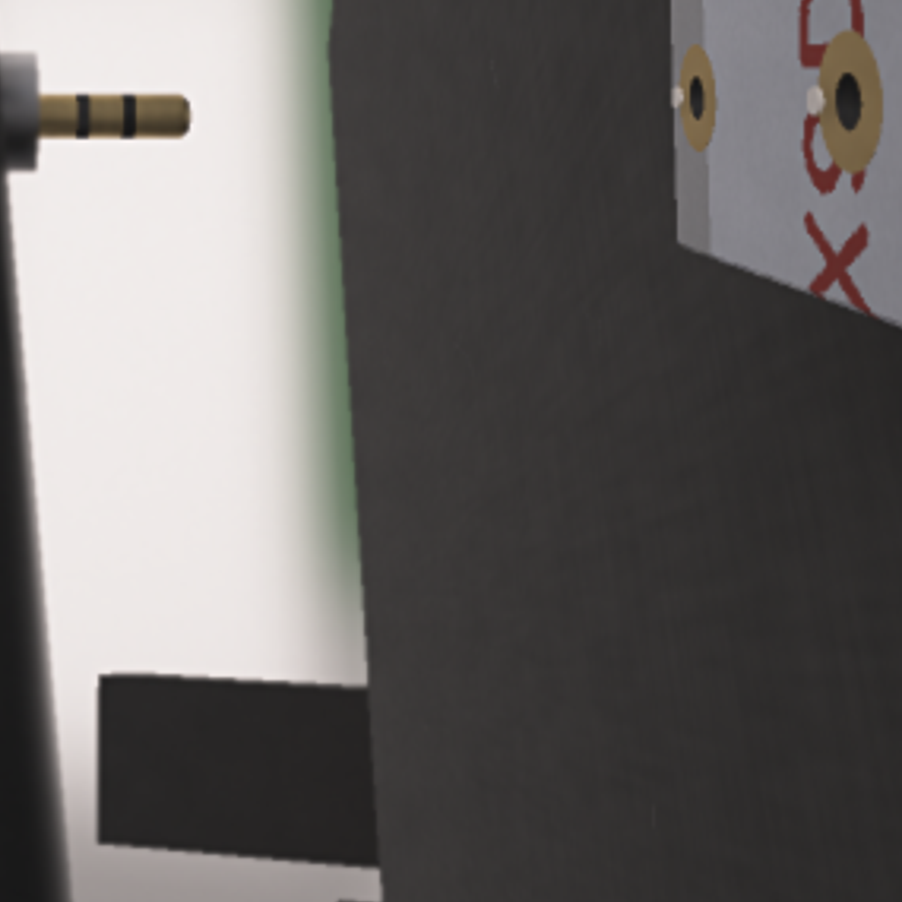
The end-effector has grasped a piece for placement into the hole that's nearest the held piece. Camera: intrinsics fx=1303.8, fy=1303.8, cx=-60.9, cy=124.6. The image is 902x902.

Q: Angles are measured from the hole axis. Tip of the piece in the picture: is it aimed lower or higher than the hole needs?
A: lower

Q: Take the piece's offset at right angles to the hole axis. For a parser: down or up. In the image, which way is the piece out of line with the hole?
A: up

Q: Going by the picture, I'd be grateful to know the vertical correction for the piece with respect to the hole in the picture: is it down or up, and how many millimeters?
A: Down, 0.7 mm

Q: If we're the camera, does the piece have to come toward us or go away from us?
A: toward us

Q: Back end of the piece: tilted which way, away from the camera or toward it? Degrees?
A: Toward the camera, 13°

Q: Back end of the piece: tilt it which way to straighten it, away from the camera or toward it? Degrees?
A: Away from the camera, 13°

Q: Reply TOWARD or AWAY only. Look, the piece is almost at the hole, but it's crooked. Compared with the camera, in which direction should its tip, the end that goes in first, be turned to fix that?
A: TOWARD
